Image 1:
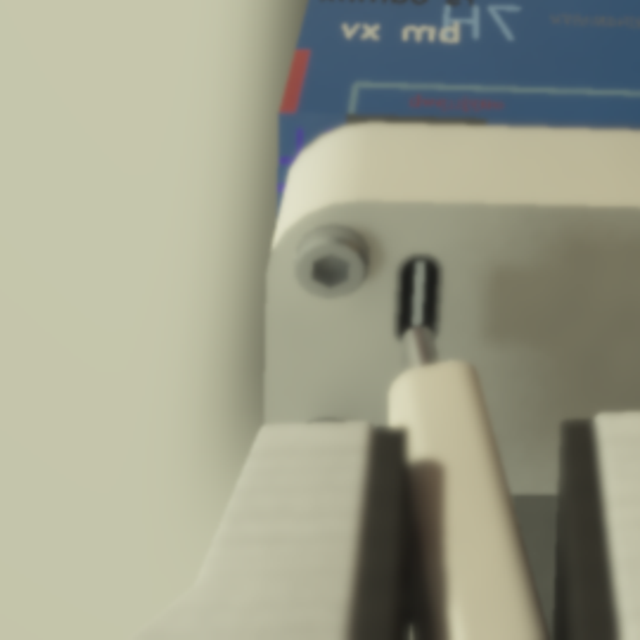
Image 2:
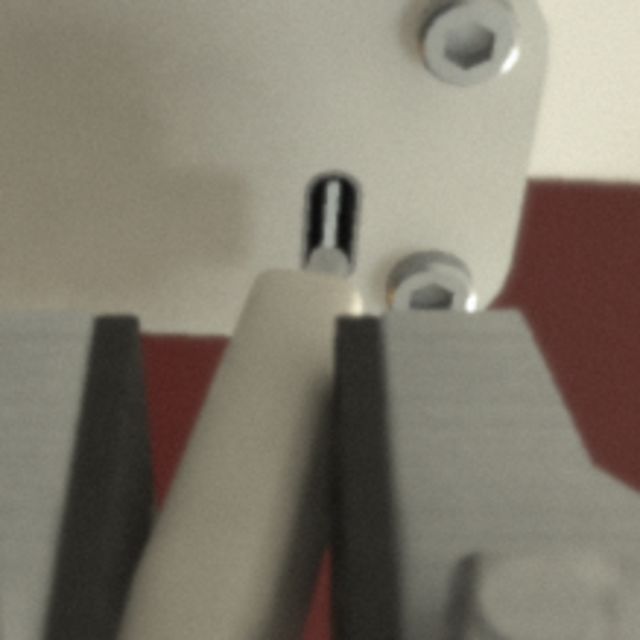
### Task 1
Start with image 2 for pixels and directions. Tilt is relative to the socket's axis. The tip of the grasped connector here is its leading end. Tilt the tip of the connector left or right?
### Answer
Left

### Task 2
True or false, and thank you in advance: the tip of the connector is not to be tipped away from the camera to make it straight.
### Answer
True

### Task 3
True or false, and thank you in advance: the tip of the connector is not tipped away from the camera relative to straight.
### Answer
False

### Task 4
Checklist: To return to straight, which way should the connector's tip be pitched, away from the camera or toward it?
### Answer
The tip should be pitched 2.4° toward the camera.

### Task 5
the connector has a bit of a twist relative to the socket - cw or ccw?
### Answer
ccw

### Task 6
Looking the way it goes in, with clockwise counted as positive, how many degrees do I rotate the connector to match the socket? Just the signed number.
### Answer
+2.9

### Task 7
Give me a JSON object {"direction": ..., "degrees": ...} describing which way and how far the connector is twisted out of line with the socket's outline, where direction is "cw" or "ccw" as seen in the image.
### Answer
{"direction": "ccw", "degrees": 2.9}
